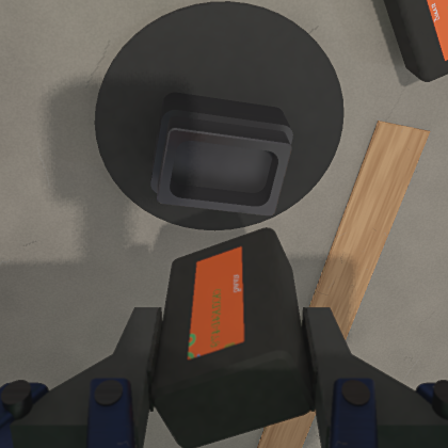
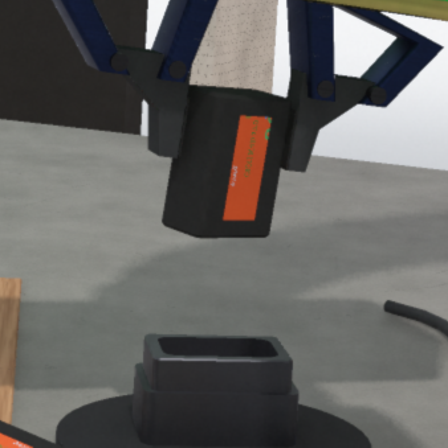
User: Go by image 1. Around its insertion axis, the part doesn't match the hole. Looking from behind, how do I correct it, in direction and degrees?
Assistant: Clockwise by 34°

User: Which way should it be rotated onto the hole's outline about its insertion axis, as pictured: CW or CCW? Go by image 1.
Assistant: CW

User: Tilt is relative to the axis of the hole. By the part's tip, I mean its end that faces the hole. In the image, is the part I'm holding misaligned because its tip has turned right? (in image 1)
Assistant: Yes

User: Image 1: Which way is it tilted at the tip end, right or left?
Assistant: right

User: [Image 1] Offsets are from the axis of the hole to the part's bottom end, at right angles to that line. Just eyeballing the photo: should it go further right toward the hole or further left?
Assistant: It should go further right.

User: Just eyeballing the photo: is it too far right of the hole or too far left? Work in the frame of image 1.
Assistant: It's too far left.

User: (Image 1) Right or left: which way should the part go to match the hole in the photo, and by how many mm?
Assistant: Right, 1.6 mm

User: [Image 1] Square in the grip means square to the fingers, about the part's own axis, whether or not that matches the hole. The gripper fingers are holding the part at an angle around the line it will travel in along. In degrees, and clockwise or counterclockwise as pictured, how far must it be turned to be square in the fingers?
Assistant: 23 degrees, clockwise

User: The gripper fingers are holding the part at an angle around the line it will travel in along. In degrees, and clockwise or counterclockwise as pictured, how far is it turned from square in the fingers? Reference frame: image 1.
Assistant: 23 degrees, counterclockwise

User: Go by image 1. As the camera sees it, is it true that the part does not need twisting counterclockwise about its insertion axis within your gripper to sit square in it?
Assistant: Yes

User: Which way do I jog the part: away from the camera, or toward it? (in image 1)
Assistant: toward

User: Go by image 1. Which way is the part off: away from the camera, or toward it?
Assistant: away

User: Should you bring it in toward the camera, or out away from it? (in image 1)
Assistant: In toward the camera

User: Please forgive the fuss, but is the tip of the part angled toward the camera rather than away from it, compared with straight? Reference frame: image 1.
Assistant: No

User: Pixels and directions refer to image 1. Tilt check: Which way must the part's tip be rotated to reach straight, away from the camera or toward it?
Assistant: The tip must be rotated 2° toward the camera.
